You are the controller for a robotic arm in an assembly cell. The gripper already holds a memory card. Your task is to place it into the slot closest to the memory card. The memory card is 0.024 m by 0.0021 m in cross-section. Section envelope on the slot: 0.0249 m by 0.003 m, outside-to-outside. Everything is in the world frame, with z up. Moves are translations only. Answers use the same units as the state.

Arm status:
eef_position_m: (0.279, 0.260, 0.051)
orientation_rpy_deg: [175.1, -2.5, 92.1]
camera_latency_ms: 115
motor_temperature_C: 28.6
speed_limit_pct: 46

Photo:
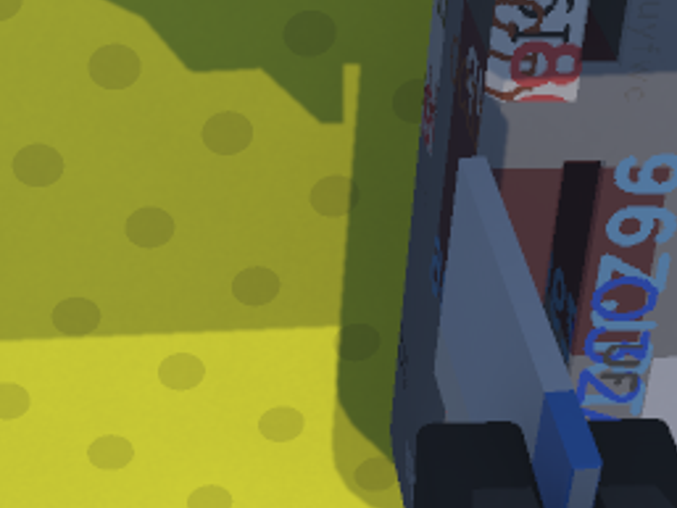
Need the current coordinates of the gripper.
(0.279, 0.260, 0.051)
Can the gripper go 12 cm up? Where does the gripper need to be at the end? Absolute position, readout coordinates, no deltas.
(0.279, 0.260, 0.171)
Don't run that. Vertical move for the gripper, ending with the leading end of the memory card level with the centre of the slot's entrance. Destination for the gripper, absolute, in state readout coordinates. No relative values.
(0.279, 0.260, 0.047)
